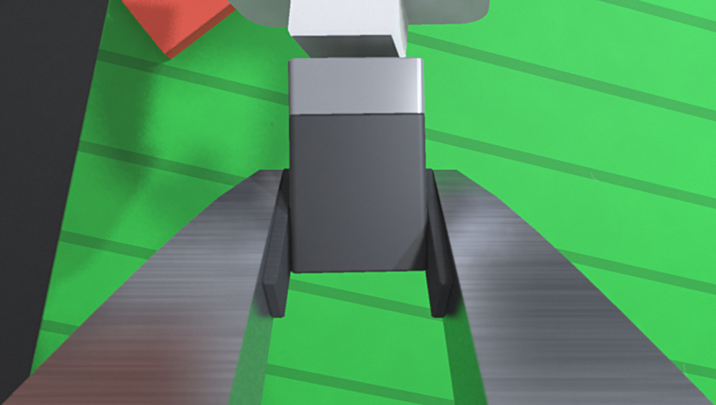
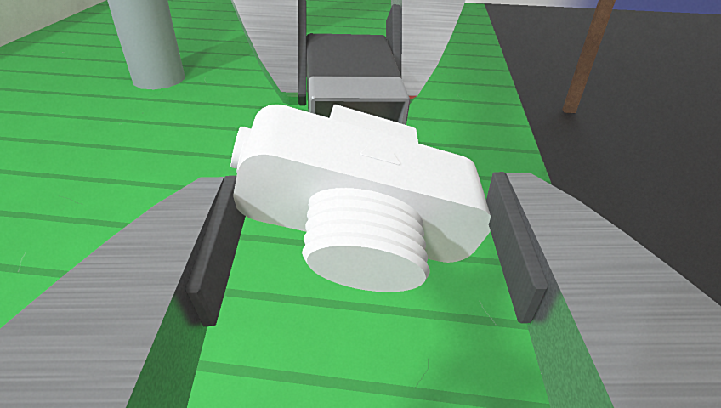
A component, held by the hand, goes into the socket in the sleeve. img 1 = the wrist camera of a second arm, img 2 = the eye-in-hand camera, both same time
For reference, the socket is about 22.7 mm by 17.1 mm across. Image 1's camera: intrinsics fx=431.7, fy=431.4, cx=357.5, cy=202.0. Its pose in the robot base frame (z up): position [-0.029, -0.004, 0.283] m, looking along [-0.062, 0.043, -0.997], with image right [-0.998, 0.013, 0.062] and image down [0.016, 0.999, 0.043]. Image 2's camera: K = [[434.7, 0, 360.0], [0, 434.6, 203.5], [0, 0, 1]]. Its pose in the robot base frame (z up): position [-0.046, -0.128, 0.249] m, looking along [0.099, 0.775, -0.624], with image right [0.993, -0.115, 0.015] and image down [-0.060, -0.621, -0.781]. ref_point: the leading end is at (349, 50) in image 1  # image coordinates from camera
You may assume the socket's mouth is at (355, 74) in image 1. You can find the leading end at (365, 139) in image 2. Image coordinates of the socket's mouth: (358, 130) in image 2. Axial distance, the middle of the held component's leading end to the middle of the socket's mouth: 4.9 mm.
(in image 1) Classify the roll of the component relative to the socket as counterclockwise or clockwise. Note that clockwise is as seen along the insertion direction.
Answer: Clockwise
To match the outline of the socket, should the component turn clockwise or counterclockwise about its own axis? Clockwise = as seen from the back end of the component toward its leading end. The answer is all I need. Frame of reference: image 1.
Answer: Counterclockwise
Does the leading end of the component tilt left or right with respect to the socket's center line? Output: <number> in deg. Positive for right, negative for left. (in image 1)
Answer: -6
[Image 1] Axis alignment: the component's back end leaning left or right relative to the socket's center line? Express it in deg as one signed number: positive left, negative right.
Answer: -6
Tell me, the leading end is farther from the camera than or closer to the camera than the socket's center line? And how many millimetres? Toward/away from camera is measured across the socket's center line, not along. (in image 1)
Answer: Closer, 0.4 mm
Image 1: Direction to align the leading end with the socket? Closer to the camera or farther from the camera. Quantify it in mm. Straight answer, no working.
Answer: Farther, 0.4 mm
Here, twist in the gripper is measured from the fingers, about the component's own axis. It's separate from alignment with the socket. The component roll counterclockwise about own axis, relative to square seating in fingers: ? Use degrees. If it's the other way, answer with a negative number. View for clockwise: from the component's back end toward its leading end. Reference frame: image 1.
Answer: -20
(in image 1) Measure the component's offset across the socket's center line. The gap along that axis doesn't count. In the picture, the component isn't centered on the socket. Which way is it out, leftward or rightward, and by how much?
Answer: Leftward, 1.2 mm
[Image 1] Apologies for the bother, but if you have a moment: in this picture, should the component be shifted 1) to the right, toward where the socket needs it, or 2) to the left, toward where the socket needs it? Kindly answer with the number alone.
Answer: 1
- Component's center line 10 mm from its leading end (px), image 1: (354, 3)
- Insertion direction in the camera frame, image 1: [0.02, 1.00, -0.03]
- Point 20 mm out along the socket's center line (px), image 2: (368, 178)
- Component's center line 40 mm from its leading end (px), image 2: (367, 262)
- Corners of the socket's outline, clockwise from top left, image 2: (315, 101), (405, 101), (397, 156), (315, 157)
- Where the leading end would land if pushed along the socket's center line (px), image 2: (363, 129)
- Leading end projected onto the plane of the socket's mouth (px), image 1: (349, 73)
